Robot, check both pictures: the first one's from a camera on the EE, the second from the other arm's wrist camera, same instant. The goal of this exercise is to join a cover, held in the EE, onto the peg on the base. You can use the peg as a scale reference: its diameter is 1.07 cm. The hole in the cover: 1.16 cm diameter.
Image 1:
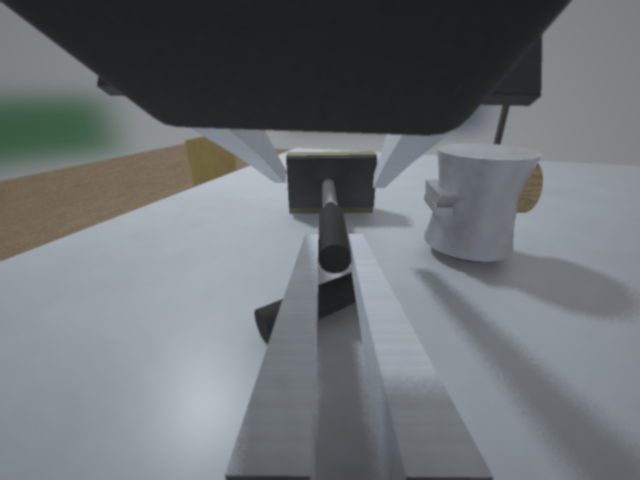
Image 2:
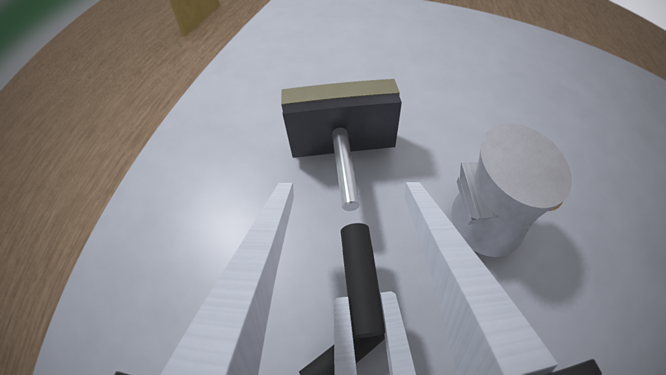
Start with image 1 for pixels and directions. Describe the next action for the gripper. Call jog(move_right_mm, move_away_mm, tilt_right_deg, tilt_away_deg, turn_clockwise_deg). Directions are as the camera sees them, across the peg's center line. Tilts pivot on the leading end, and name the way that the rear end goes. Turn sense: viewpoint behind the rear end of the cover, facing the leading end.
jog(-0.3, 0.0, 0, 0, 0)

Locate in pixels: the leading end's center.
(331, 215)

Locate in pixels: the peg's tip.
(330, 207)

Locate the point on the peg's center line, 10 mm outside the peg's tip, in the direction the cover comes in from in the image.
(330, 212)

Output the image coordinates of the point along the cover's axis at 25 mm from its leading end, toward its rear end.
(332, 230)

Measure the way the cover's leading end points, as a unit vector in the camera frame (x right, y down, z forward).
[0.01, -0.43, 0.90]

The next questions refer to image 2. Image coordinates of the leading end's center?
(354, 229)

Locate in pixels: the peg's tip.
(351, 207)

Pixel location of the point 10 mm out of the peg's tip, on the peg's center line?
(353, 222)

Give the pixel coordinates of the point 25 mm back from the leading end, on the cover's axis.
(360, 271)

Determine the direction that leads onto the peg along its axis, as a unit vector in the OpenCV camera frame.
[-0.10, -0.82, 0.57]

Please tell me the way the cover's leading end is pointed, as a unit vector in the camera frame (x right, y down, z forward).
[-0.09, -0.82, 0.57]

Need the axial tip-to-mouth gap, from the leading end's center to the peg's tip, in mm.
14.8

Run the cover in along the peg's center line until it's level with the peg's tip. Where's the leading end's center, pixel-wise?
(351, 207)

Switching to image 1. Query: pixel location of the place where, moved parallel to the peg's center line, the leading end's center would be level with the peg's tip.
(330, 207)
